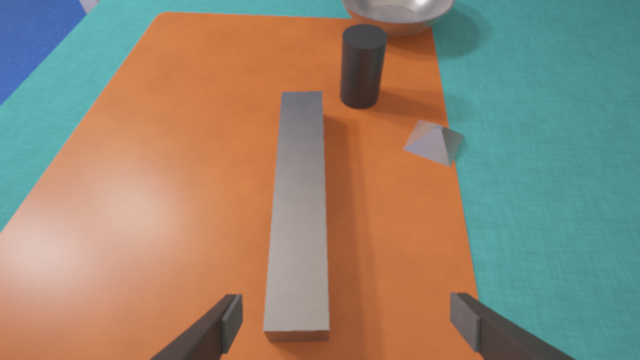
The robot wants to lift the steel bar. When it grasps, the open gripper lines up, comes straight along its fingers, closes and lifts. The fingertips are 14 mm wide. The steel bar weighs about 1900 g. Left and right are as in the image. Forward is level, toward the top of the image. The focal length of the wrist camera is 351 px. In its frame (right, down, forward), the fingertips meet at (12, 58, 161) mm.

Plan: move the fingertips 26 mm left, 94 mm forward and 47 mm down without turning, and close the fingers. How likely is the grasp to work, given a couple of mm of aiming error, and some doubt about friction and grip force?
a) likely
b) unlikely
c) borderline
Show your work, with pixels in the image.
Open fingertips: (236, 196) and (366, 195)
Their height above the table: 35 mm
Way in: clear.
Between the pads: nothing. They close 1 mm short of it.
Answer: b

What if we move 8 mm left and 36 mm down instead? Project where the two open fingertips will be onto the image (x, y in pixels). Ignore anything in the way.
(240, 327) and (415, 326)

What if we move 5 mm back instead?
(241, 319) and (452, 318)

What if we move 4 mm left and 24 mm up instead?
(223, 289) and (457, 287)

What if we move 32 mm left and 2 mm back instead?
(173, 311) and (380, 310)

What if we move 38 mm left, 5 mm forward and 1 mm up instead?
(164, 297) and (366, 296)

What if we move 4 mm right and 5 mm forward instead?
(252, 297) and (455, 296)

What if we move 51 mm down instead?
(259, 334) and (424, 333)
